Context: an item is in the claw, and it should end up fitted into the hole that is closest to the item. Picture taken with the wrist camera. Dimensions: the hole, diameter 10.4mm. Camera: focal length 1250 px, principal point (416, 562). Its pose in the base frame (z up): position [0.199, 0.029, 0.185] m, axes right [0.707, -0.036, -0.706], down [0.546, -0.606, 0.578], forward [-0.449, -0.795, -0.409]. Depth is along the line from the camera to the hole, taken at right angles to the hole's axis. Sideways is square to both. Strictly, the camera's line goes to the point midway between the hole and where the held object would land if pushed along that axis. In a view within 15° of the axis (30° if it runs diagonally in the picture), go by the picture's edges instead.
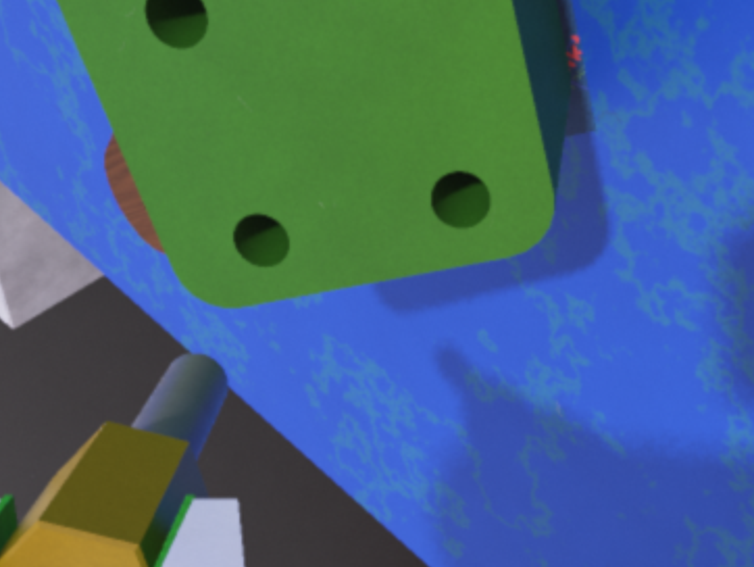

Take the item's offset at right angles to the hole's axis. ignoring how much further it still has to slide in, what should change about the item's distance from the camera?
make it closer
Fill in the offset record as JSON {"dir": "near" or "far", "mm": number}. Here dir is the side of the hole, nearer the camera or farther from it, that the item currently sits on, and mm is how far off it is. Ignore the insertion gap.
{"dir": "far", "mm": 2.1}
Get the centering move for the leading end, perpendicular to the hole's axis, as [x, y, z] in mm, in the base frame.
[-0.3, 2.4, -0.4]
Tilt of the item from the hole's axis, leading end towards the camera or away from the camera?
away
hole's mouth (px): (261, 241)
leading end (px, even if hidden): (198, 381)
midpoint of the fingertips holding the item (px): (107, 556)
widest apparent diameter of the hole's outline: 59 px
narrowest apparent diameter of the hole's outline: 50 px
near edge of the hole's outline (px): (273, 218)
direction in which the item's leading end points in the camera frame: [0.00, -0.42, 0.91]
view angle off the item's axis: 19°
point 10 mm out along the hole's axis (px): (247, 267)
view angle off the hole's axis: 30°
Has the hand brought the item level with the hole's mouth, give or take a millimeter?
no
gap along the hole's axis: 42.9 mm
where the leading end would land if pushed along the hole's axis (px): (262, 253)
